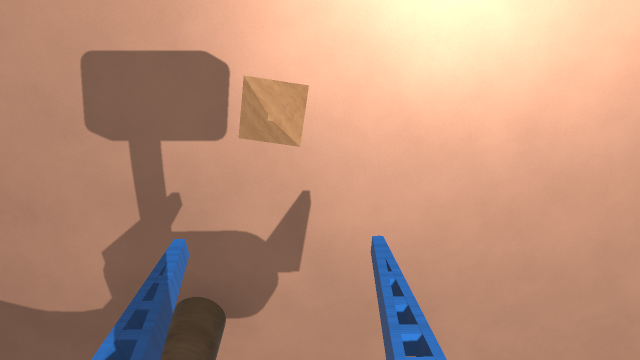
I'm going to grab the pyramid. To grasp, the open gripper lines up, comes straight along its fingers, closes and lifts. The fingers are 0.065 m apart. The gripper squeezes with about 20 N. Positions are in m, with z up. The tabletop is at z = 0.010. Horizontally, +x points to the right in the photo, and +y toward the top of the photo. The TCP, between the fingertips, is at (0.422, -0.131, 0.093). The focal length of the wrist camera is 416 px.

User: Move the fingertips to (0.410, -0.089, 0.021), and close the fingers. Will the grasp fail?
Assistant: Yes

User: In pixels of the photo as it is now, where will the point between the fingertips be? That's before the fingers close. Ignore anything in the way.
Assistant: (262, 89)

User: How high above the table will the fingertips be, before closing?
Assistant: 0.011 m
